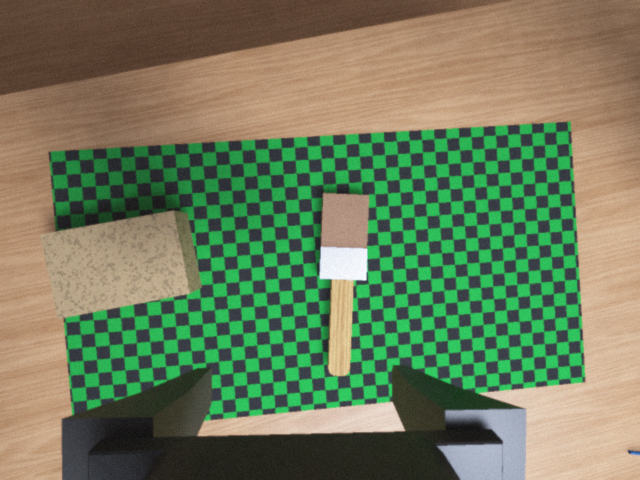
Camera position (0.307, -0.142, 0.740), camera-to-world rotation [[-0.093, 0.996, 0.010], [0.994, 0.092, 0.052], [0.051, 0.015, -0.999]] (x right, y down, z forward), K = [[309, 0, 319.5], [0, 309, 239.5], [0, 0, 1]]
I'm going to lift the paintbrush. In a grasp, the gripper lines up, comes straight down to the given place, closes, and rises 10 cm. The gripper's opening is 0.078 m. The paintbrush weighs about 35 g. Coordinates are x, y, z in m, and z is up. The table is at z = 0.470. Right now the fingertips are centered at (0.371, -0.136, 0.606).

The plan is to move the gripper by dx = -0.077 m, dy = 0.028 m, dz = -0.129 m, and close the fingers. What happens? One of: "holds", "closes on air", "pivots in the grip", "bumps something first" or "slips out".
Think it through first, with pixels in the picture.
Open fingertips: (299, 223) and (390, 224)
Their height above the table: 0.007 m
Way in: clear.
The fingers overlap it by 0.005 m from their tips.
Width at the pads: 0.038 m
Once gripped, the pads press on it head-on.
Weight: about 35 g
Center of mass: (342, 271), 0.041 m horizontally from the middle of where it's gripped
The pads can hold that.
Answer: holds

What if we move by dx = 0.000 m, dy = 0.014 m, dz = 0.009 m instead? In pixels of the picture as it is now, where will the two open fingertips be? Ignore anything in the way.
(241, 399) and (432, 395)

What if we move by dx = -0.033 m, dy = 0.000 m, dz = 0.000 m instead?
(218, 308) and (398, 307)

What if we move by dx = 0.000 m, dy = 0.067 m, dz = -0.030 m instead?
(354, 367) and (496, 365)

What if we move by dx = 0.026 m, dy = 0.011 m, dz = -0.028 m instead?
(244, 410) and (392, 407)
